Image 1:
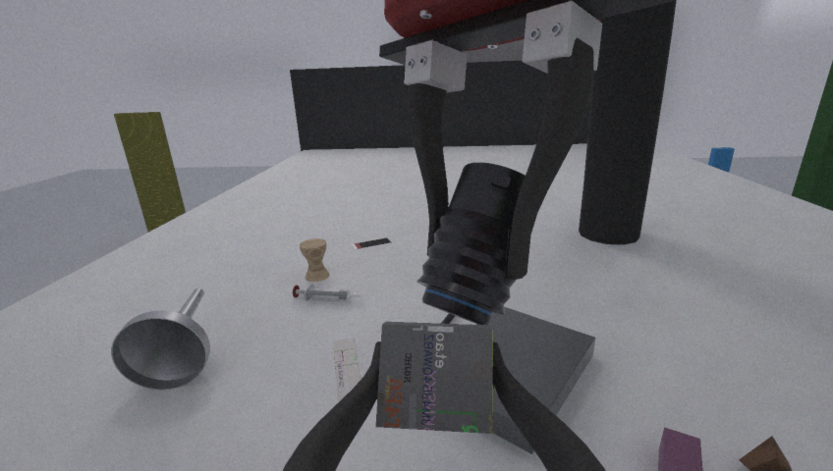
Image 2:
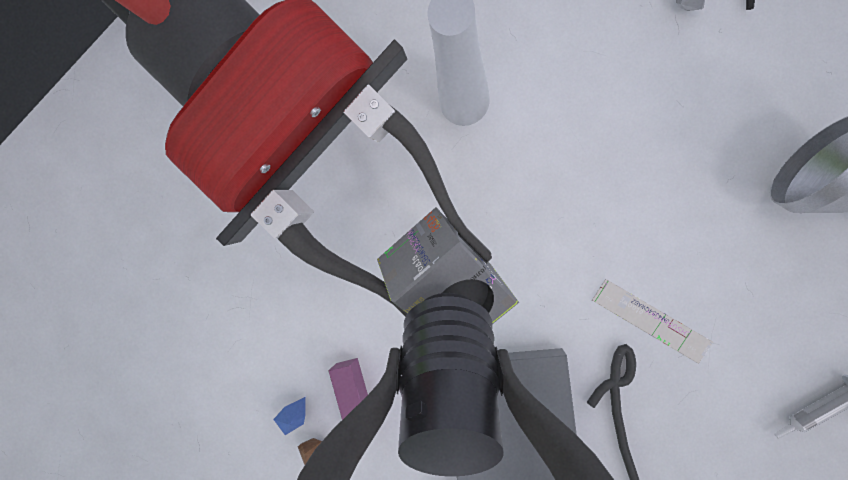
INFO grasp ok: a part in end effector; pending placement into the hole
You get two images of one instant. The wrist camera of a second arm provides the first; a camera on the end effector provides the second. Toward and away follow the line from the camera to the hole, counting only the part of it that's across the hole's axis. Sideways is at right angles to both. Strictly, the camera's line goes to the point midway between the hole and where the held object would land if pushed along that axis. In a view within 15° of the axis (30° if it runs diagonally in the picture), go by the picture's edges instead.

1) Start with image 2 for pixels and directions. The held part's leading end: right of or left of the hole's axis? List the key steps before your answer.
Leading end at [447, 314], hole at [464, 306]
Gap along the axis ≈ 5.4 mm
Pushed straight in, it lands at [444, 307]
Its miss has a component of 18.3 px left
Scale that way ≈ 2.08 px/mm
Offset = 18.3 / 2.08 = 8.8 mm
Answer: left
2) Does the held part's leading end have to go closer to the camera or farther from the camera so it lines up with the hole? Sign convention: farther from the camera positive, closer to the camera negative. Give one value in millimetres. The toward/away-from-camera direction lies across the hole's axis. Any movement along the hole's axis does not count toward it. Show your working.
Image 2: leading end at [447, 314], hole at [464, 306]
Image 1: leading end at [453, 314], hole at [437, 327]
Let g be the gap along the axis, d the offset away from image 2's camera, and s the offset to the right in image 2
s ≈ -8.8 mm
In image 2 it looks -0.4 mm out along the axis: 0.7 g + 0.71 d + 0.02 s = -0.4
In image 1 it looks 5.8 mm out along the axis: 1.0 g - 0.05 d - 0.02 s = 5.8
Solving: g = 5.3 mm, d = -5.6 mm
Answer: +5.6
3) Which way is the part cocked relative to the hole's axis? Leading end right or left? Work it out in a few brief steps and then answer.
Leading end at [447, 314]
50 mm back along its center line: [449, 416]
If it were straight, that would be at [490, 400]
The difference has a component of 44.2 px left
At about 2.69 px/mm, that's 44.2 / 2.69 = 16.4 mm
Its rear end leans asin(16.4 / 50) = 19° that way, so its leading end points right
Answer: right
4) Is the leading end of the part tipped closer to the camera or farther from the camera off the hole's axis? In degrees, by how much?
1 deg closer
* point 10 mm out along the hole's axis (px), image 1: [438, 305]
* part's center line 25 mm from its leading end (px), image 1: [472, 260]
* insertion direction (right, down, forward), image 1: [-0.04, 0.96, -0.27]
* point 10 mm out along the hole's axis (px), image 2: [471, 319]
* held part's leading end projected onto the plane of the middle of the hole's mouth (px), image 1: [453, 327]
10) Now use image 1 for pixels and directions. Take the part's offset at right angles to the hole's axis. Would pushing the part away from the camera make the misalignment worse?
No
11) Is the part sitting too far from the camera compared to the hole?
No
